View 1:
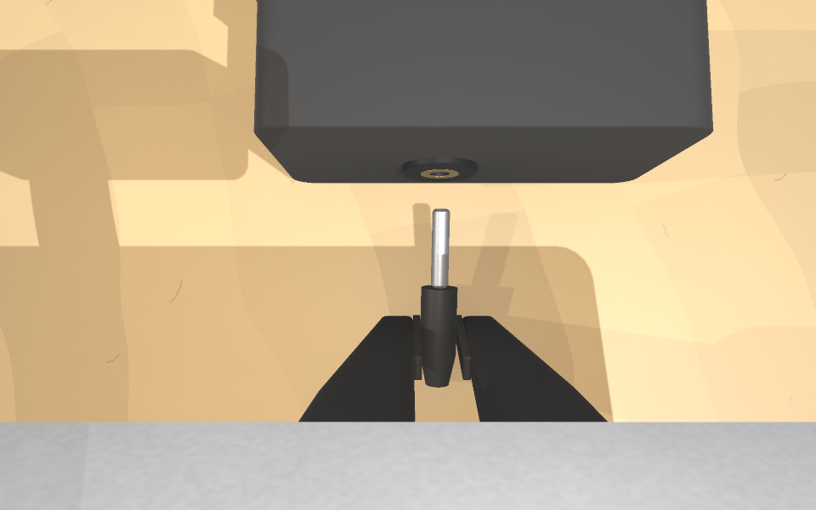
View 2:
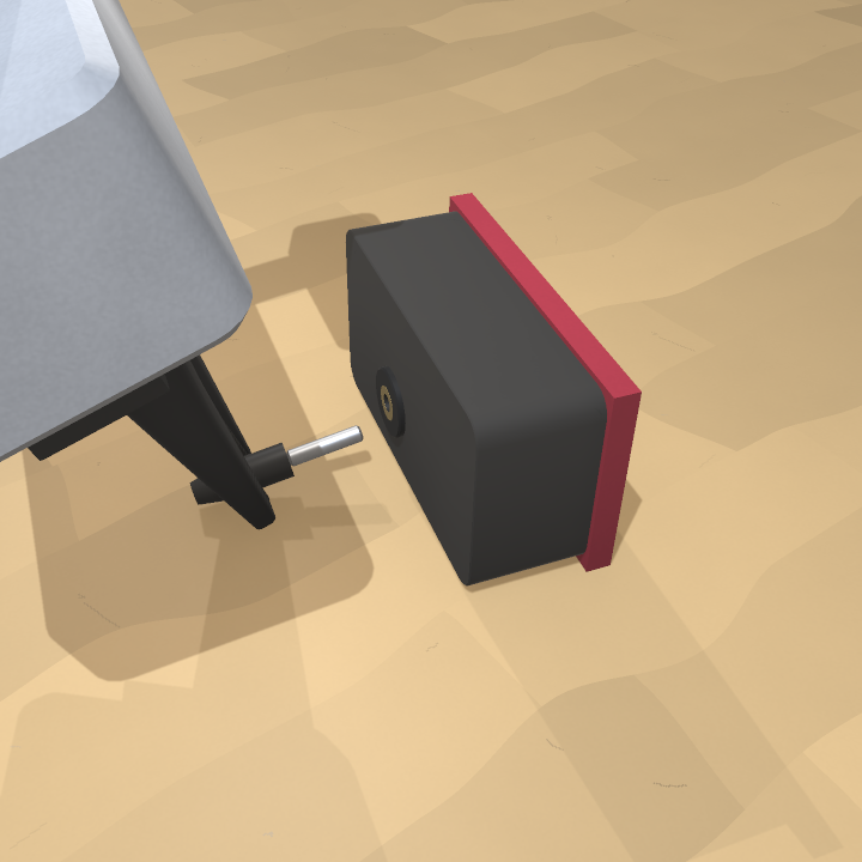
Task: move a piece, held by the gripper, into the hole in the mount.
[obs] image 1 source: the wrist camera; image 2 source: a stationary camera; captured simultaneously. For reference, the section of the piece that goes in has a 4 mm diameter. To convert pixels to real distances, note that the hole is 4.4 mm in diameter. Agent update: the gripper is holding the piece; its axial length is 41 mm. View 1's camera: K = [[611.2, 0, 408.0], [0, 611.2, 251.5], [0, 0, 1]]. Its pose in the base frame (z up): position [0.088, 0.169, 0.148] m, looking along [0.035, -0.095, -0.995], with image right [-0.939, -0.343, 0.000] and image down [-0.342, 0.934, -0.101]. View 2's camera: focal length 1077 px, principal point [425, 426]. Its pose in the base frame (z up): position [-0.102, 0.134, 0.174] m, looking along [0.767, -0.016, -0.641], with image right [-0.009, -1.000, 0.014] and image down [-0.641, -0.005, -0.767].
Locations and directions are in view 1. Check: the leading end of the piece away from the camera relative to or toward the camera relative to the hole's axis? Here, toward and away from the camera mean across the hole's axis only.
Away

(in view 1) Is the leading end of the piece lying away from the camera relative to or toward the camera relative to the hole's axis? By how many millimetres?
Away, 6.5 mm

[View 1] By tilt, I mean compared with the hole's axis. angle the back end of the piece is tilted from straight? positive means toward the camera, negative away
-11°

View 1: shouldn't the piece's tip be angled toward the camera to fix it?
no

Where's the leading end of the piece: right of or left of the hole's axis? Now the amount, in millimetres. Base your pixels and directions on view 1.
Right, 0.3 mm
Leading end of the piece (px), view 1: [441, 208]
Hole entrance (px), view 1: [439, 173]
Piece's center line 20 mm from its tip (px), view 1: [439, 296]
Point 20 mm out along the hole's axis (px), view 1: [440, 265]
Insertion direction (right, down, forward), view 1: [0.00, -0.99, 0.10]
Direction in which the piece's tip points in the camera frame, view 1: [0.02, -1.00, -0.09]
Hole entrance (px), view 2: [386, 402]
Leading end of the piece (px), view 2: [361, 432]
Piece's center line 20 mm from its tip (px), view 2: [280, 462]
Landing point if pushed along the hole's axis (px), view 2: [388, 426]
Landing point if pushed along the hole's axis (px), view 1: [441, 180]

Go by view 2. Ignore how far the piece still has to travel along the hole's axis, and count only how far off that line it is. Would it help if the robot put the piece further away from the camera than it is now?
No

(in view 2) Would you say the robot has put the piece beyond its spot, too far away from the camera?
Yes
